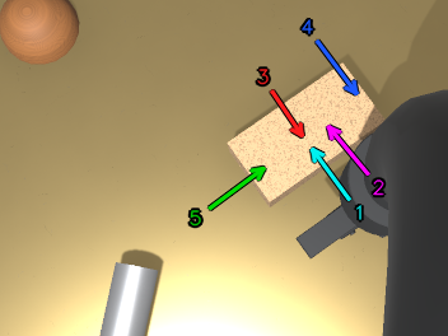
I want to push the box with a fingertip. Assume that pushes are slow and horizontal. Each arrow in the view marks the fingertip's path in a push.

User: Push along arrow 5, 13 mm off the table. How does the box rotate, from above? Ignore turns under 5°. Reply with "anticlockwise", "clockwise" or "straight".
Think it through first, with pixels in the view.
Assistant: The push goes from (210, 208) to (263, 168).
In the view, it goes mostly right.
The center of mass is at (305, 136).
The push's line passes through the center of mass.
Pushing right, through the center of mass, slides it with almost no turn.
Answer: straight
